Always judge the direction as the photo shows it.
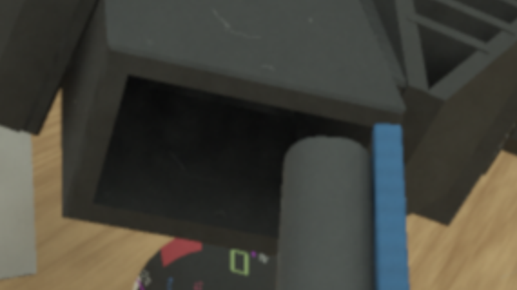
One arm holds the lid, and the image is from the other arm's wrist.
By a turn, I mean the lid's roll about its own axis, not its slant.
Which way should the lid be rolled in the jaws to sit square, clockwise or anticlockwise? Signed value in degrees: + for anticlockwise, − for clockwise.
-9
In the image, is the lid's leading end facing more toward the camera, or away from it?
toward
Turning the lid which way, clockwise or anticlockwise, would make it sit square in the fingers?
clockwise
